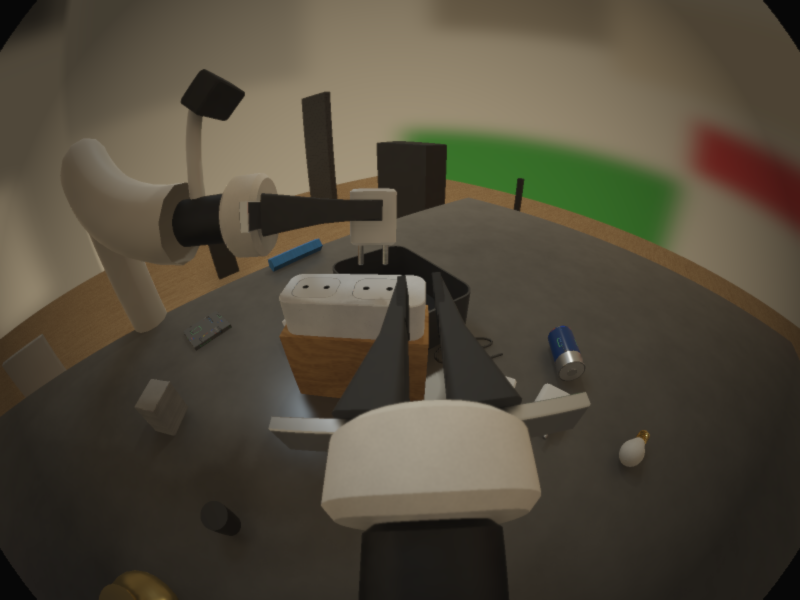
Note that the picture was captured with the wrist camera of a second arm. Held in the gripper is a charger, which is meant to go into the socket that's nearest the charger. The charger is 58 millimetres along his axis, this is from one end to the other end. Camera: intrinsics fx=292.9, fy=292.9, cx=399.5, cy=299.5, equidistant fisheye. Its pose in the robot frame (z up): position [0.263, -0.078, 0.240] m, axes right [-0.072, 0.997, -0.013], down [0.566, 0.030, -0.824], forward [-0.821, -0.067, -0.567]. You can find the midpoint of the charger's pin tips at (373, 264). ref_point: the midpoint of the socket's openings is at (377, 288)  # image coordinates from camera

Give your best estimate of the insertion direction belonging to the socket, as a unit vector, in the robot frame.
[0.00, 0.00, -1.00]

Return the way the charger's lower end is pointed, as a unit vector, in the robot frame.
[0.29, -0.01, -0.96]

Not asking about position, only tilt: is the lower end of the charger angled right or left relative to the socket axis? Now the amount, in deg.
left, 3°

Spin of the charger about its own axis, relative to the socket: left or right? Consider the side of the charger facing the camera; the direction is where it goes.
right

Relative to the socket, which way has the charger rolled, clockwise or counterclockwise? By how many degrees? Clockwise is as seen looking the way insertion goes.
counterclockwise, 10°

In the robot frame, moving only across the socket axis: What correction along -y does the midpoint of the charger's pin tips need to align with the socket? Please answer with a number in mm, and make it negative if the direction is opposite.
-2.8

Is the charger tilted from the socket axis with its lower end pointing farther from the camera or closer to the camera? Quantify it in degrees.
closer, 16°

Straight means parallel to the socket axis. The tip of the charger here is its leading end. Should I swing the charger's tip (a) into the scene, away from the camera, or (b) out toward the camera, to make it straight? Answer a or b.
a

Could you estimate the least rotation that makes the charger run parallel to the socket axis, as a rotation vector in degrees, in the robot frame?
[0, 17, 0]
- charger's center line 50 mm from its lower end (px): (373, 199)
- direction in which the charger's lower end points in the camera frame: [-0.02, 0.95, 0.31]
